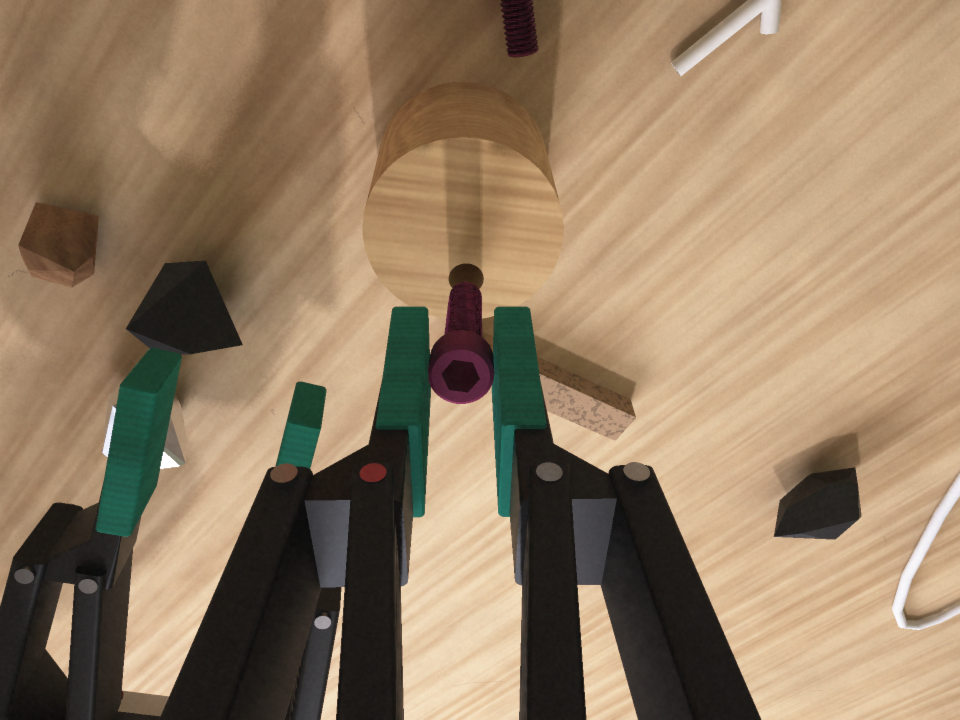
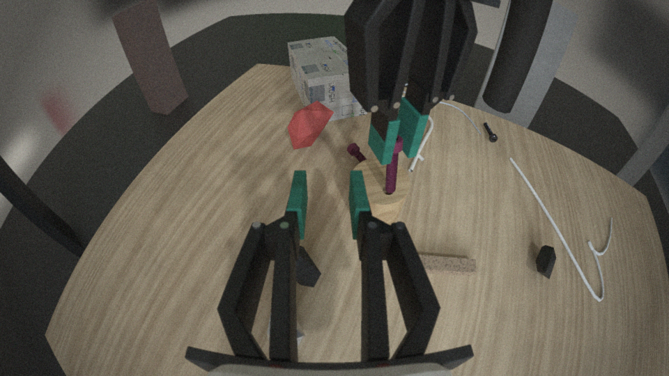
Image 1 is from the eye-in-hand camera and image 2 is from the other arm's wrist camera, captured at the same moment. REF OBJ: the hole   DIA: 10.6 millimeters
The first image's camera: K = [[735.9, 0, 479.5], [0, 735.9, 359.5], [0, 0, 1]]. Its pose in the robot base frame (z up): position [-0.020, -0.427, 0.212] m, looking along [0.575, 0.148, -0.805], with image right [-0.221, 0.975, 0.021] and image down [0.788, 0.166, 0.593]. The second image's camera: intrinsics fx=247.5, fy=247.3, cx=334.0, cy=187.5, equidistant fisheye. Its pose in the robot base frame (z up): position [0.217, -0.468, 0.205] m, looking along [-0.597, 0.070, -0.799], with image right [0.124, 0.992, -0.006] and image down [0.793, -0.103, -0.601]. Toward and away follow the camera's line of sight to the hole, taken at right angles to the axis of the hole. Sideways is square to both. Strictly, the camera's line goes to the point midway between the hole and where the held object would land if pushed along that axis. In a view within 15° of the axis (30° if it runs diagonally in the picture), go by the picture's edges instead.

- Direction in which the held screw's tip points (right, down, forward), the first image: [0.00, -0.41, 0.91]
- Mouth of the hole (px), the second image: [388, 190]
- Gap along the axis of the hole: 5 mm
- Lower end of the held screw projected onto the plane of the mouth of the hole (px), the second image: [389, 192]
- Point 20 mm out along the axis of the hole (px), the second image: [391, 176]
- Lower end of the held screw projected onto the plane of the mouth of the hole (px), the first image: [465, 287]
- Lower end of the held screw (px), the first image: [465, 296]
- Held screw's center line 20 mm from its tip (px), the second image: [391, 172]
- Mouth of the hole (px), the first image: [466, 278]
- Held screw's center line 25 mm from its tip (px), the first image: [463, 328]
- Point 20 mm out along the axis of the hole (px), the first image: [466, 315]

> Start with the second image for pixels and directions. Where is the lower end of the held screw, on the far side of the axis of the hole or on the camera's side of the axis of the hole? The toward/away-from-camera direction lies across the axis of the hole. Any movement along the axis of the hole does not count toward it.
Camera's side
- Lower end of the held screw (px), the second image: [390, 189]

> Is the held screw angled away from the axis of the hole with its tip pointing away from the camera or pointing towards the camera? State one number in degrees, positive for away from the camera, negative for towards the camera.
-8

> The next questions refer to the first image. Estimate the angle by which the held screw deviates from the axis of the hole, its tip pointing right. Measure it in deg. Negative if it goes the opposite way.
1
